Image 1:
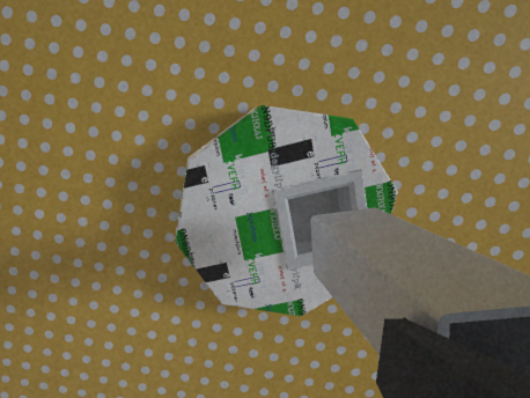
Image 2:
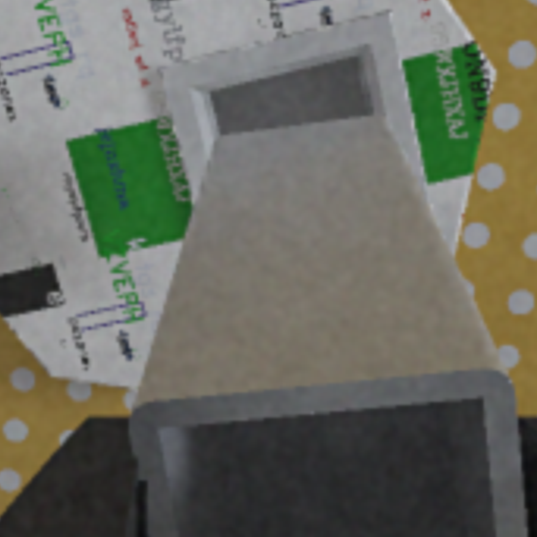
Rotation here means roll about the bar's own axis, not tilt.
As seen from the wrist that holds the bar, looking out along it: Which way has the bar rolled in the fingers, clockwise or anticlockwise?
anticlockwise

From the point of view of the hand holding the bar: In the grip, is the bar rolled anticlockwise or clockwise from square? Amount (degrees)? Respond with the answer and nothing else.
anticlockwise, 9°

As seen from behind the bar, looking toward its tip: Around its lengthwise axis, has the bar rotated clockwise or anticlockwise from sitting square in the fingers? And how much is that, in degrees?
anticlockwise, 9°
